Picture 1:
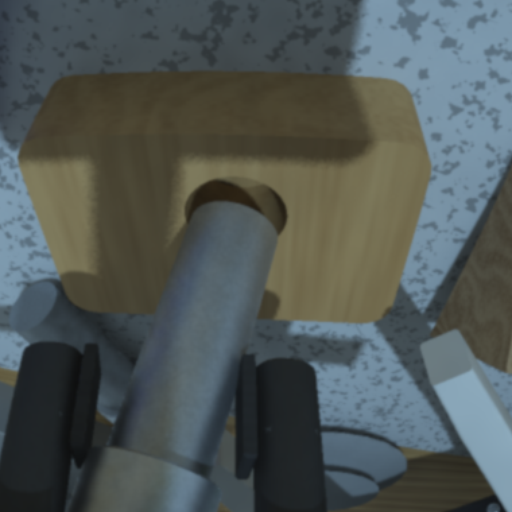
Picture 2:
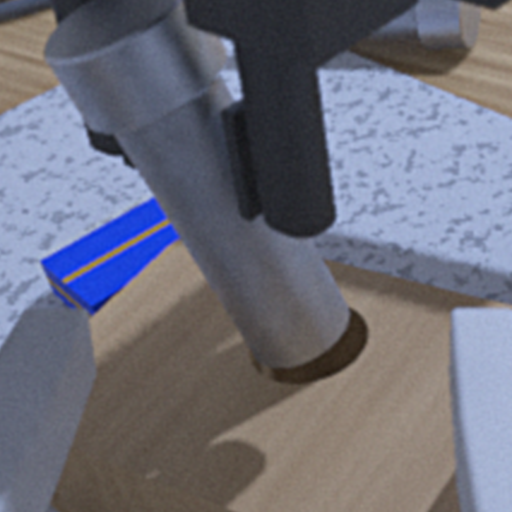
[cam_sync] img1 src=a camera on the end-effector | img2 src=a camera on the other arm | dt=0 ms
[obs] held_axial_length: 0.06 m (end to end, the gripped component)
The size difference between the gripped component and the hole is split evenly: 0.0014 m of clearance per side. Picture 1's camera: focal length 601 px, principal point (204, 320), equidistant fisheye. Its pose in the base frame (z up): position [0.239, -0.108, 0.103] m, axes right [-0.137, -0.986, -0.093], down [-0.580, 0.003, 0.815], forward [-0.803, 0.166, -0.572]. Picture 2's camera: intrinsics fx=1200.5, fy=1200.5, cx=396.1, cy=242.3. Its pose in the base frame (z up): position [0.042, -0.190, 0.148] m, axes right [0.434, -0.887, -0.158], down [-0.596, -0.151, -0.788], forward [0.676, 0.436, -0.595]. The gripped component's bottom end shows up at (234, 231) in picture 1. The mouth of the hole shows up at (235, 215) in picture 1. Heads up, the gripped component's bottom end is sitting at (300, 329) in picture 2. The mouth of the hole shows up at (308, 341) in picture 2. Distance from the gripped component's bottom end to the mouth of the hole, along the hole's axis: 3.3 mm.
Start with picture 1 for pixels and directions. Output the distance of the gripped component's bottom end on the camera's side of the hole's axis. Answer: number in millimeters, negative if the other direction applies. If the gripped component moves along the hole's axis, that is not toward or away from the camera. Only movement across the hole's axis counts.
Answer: -1
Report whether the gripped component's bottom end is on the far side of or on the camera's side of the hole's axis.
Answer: far side
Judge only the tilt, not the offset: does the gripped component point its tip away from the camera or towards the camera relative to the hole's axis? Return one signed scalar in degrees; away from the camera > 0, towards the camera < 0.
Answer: -7
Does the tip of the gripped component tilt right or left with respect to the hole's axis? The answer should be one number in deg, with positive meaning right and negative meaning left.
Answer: +11
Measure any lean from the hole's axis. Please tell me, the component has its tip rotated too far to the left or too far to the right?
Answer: Too far to the right.
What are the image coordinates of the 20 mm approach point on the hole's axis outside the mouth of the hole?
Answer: (228, 298)
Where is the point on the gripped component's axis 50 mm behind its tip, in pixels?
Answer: (150, 485)
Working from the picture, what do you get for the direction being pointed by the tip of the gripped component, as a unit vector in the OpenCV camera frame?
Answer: [0.28, -0.85, 0.45]
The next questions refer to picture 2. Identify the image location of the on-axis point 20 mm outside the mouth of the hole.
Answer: (282, 244)
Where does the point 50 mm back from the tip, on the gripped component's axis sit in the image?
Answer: (149, 72)
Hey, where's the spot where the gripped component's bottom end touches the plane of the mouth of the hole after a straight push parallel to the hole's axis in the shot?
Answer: (304, 345)
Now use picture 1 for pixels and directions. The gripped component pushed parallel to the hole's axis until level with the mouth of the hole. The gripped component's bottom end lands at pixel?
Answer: (235, 218)
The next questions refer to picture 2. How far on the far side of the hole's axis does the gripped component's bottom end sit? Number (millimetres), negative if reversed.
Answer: -1
